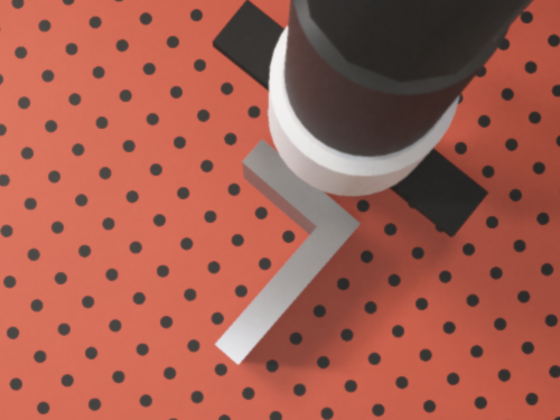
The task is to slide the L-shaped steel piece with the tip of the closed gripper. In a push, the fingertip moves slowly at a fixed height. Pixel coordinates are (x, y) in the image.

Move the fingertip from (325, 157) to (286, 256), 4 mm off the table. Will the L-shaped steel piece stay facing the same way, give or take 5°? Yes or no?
Yes
